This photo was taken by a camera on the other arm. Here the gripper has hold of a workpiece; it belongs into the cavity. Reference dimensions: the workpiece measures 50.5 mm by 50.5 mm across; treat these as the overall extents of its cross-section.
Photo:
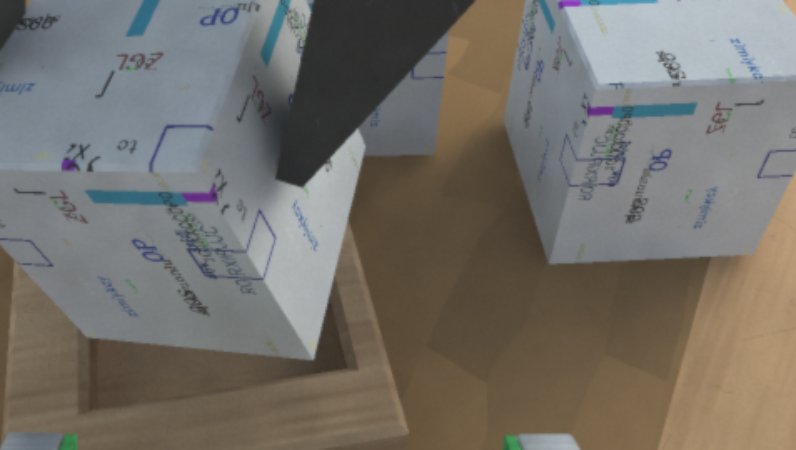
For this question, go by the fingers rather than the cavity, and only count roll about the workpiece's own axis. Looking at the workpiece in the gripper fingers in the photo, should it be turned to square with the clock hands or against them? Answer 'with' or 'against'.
with
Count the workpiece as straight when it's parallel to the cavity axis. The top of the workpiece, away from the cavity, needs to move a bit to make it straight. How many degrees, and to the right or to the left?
17° to the right
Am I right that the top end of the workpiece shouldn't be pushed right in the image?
No
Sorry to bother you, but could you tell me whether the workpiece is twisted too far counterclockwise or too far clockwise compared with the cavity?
Clockwise
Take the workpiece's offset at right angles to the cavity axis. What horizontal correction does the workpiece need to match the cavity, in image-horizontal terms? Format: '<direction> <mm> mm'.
left 6.4 mm
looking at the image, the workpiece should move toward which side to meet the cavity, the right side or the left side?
the left side
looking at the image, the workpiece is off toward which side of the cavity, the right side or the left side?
the right side
